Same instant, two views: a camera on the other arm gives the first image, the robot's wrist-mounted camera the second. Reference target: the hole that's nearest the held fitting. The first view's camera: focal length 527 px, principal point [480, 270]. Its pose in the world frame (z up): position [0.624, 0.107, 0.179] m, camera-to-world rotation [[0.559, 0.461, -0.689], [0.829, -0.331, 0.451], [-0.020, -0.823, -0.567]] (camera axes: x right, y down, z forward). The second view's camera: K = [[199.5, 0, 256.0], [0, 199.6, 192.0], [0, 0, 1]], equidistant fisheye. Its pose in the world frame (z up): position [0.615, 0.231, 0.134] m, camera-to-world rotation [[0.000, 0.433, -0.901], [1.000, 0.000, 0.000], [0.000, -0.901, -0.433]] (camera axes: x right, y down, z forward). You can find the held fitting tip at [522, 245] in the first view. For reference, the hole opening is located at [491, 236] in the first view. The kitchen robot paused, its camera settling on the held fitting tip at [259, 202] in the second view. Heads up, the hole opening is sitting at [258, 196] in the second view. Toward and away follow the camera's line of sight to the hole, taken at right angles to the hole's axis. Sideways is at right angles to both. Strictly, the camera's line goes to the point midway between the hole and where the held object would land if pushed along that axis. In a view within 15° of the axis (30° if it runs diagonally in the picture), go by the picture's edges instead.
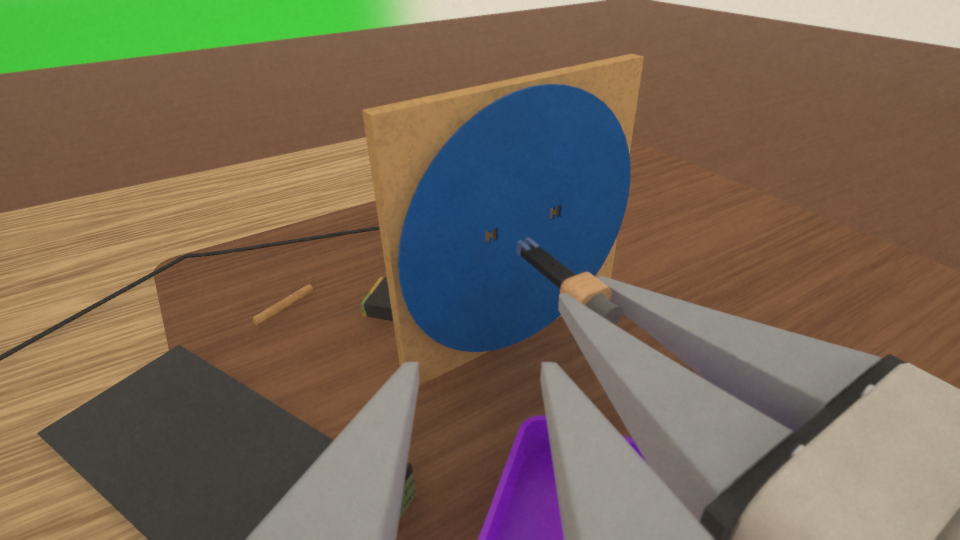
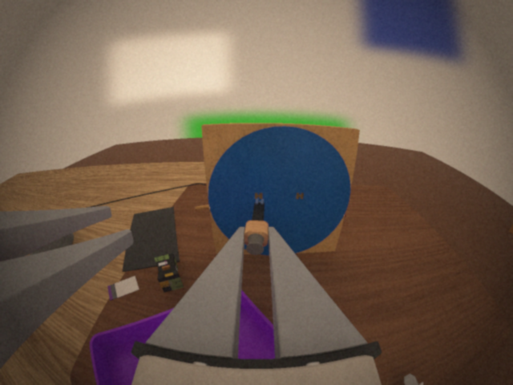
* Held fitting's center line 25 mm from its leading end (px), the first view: [556, 272]
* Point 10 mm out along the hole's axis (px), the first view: [503, 244]
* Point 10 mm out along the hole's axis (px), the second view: [258, 201]
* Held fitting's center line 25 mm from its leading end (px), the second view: [258, 218]
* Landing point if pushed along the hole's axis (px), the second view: [259, 190]
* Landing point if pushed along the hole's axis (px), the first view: [493, 224]

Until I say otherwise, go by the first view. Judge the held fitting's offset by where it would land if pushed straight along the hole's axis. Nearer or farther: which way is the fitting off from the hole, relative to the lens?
Nearer

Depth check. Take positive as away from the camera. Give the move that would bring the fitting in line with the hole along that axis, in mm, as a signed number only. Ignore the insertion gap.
+3.8

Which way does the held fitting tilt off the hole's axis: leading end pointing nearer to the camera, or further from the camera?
Further

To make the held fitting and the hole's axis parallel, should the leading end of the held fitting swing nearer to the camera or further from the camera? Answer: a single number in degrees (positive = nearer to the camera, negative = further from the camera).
2

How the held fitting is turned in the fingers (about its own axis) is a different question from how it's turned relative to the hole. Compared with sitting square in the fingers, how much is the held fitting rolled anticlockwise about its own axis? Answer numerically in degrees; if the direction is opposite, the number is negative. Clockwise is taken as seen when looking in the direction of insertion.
-1

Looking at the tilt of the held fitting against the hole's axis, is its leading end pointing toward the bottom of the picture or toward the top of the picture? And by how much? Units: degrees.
3 deg up

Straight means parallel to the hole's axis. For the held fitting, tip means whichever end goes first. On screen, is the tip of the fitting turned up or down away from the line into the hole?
up

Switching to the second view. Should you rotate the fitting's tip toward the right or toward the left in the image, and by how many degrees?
Toward the left, 4°

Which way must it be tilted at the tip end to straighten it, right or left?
left
